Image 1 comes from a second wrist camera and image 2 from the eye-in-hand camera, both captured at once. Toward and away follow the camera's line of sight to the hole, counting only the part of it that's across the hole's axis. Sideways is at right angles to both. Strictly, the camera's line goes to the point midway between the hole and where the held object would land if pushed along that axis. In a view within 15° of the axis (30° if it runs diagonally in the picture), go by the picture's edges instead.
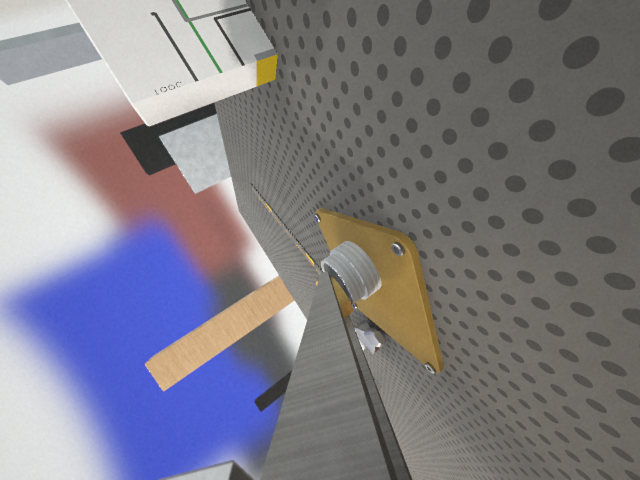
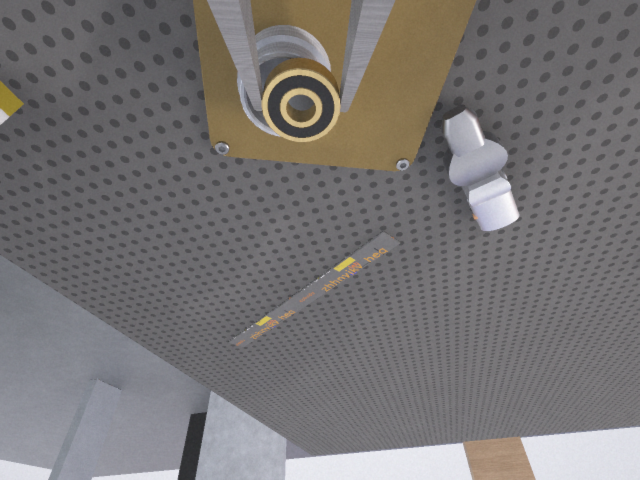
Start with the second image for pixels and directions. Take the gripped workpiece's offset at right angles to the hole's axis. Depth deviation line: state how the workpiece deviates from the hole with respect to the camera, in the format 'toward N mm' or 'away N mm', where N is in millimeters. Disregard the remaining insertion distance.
toward 1.8 mm
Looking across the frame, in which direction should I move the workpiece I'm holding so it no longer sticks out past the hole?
To the left.
